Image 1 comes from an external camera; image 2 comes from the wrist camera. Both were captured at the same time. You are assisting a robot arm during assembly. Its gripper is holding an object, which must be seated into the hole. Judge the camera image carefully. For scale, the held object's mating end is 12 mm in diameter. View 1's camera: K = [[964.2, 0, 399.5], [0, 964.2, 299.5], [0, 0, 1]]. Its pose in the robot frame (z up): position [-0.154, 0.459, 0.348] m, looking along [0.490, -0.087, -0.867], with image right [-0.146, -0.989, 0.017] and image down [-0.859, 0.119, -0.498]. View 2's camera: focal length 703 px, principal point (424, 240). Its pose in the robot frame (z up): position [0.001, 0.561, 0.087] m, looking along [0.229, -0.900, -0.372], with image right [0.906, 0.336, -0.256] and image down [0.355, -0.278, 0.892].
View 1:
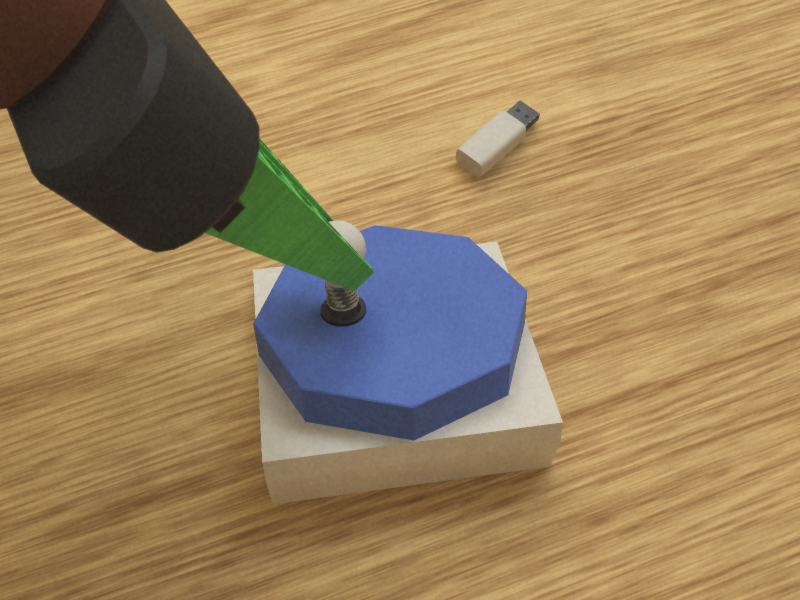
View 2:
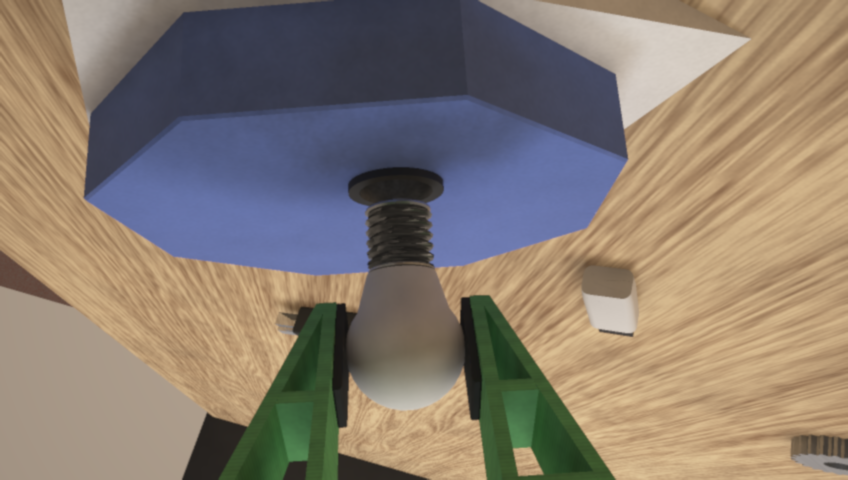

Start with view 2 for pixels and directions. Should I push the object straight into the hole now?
Yes. It's lined up and straight, so push it straight in.
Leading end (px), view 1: (342, 301)
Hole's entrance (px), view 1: (343, 308)
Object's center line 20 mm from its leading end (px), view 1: (338, 259)
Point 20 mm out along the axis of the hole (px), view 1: (339, 266)
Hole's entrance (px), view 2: (396, 192)
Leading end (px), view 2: (398, 208)
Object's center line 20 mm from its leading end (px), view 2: (404, 320)
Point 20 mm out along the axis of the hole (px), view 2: (401, 303)
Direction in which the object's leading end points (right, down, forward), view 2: [-0.06, -0.96, 0.28]
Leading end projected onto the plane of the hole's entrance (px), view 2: (397, 193)
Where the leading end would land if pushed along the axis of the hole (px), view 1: (343, 307)
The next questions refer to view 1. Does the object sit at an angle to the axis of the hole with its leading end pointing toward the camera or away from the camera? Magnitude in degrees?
Toward, 0.1°
